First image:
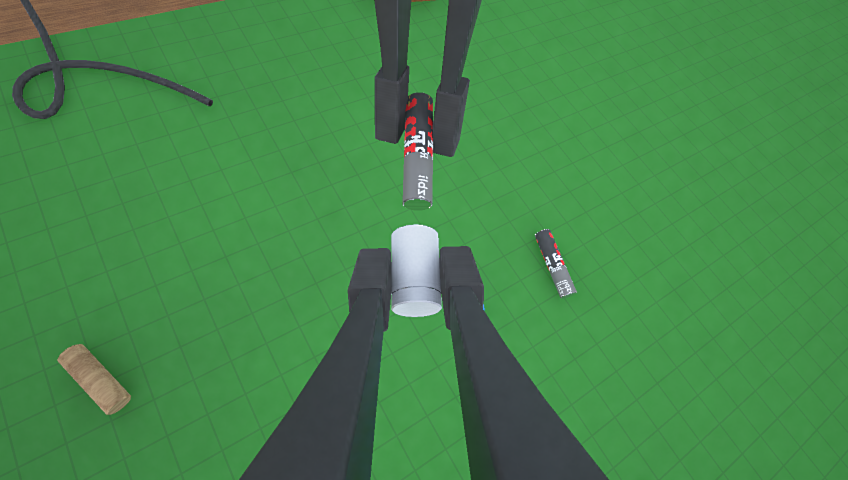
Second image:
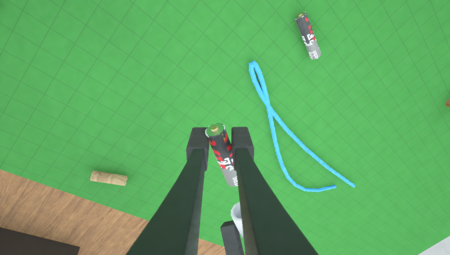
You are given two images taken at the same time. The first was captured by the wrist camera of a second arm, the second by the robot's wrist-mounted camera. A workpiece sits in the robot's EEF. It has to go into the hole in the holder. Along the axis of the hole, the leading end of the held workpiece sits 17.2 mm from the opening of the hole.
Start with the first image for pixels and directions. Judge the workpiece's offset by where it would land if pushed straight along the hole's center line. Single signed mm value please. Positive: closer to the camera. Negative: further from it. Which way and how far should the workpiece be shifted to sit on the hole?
10.5

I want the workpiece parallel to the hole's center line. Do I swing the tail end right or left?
Left

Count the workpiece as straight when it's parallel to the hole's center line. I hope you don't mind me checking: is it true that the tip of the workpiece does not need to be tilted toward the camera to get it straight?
No

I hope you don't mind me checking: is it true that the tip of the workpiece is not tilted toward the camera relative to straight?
Yes
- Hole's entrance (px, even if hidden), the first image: (414, 235)
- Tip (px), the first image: (417, 204)
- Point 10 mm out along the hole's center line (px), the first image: (414, 207)
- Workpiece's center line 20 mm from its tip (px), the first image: (418, 155)
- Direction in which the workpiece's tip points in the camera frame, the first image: [-0.01, 0.94, -0.35]
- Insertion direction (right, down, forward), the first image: [0.03, 0.89, -0.45]
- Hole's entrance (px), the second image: (241, 210)
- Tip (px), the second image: (234, 179)
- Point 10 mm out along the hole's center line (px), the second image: (237, 201)
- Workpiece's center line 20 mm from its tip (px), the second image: (226, 159)
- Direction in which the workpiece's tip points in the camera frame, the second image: [0.26, 0.72, 0.64]
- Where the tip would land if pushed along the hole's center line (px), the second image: (241, 196)
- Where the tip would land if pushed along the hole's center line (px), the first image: (418, 249)

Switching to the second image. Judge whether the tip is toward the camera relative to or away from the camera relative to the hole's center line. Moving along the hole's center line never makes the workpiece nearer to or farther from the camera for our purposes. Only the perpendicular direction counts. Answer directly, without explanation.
Away

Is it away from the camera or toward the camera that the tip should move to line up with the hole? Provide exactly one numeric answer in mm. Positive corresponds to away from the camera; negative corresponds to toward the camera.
-9.9
